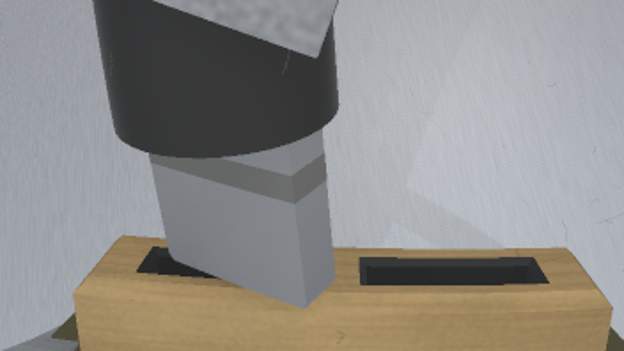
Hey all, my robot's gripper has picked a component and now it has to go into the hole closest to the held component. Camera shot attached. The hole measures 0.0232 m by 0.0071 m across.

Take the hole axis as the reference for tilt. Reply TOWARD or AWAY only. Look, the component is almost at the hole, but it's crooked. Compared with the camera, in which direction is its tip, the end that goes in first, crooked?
AWAY

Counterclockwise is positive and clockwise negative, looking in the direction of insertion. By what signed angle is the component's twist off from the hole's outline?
-32°

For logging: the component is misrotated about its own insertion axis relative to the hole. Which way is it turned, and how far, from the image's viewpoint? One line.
clockwise 32 degrees

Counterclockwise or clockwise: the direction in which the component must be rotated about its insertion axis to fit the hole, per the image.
counterclockwise

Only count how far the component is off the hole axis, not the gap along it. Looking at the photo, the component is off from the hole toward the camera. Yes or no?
Yes

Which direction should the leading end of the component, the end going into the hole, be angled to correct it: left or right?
left

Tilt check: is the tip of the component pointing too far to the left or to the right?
right

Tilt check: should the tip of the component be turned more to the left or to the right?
left

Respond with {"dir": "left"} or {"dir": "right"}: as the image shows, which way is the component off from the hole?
{"dir": "right"}
